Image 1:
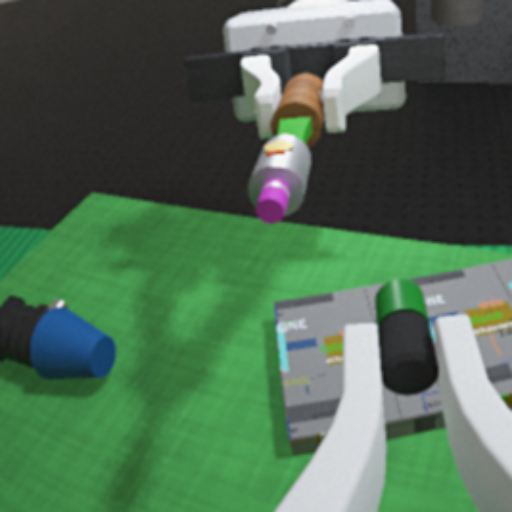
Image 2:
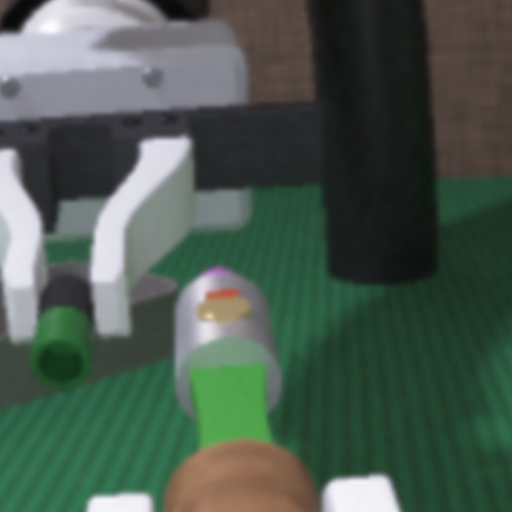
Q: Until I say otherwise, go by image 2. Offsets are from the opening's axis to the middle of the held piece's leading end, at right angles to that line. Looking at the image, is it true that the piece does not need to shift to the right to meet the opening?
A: Yes
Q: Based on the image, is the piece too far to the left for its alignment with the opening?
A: No
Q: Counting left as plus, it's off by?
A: -23.5 mm
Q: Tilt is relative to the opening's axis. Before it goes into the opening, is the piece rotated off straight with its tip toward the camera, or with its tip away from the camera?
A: It's rotated with its tip away from the camera.
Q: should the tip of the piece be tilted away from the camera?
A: no
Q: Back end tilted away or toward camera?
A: toward
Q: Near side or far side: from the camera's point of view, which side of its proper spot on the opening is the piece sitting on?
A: Near side
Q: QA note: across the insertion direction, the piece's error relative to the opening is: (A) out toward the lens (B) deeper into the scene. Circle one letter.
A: A
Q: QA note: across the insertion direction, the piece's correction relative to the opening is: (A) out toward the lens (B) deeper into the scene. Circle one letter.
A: B
